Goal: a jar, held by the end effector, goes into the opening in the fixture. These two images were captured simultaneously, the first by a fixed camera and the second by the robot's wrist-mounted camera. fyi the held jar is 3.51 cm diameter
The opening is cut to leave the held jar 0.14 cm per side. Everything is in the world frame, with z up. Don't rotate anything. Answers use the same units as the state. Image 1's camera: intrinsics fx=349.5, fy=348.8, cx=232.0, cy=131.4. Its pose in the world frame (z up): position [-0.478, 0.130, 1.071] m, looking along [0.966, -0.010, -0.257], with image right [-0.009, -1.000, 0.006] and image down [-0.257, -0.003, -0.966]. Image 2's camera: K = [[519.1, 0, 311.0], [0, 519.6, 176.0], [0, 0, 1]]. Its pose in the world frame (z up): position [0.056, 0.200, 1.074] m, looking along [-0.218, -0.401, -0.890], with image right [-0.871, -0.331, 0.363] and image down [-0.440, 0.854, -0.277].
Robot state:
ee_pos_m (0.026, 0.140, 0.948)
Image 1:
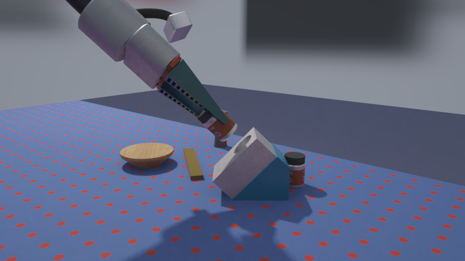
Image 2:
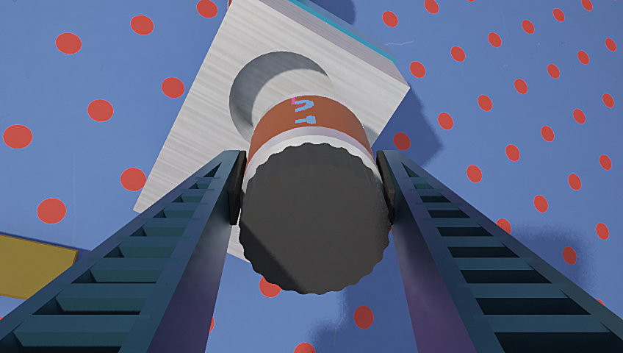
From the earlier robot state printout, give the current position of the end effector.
(0.026, 0.140, 0.948)
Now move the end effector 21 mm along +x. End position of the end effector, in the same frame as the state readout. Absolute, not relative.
(0.047, 0.140, 0.948)
